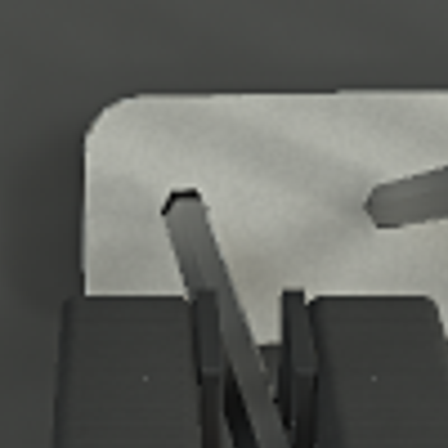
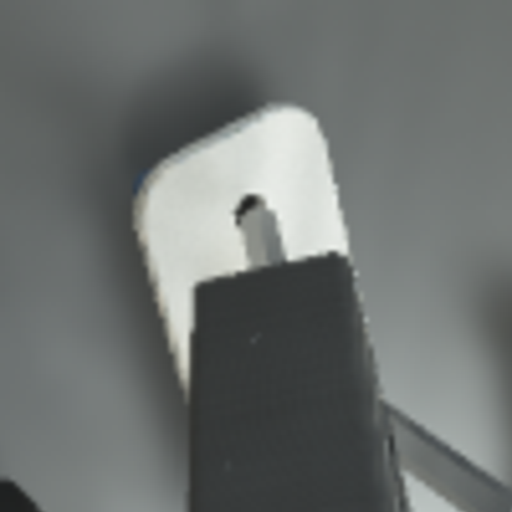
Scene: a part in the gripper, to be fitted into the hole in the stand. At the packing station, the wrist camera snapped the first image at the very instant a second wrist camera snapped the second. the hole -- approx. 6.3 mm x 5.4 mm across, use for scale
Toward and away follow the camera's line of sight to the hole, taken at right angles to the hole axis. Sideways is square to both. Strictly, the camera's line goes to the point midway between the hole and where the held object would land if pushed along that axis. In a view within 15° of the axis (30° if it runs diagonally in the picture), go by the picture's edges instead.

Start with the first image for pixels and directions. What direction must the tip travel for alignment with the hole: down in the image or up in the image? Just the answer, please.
Up

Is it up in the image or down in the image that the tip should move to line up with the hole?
Up

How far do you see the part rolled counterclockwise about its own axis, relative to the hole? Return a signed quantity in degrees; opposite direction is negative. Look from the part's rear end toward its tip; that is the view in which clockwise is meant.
-2

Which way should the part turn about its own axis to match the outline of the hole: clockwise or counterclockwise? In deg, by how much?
Counterclockwise, 2 degrees

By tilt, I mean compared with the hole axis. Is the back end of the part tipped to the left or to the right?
right

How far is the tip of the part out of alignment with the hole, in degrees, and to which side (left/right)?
4 degrees, left

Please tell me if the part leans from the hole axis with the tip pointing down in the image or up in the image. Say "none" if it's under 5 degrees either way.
Up
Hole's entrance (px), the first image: [184, 210]
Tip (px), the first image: [186, 217]
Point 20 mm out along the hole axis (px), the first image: [201, 203]
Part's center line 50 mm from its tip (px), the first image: [263, 443]
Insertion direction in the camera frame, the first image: [-0.07, 0.21, 0.98]
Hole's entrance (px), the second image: [250, 211]
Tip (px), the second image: [258, 222]
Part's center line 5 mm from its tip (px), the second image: [263, 242]
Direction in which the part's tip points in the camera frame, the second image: [-0.09, -0.43, 0.90]
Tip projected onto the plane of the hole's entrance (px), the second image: [245, 214]
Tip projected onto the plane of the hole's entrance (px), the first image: [184, 218]

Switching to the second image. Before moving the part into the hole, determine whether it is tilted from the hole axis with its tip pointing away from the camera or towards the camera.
Away

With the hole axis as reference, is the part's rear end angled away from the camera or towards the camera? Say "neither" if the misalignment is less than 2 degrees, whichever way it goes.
Towards
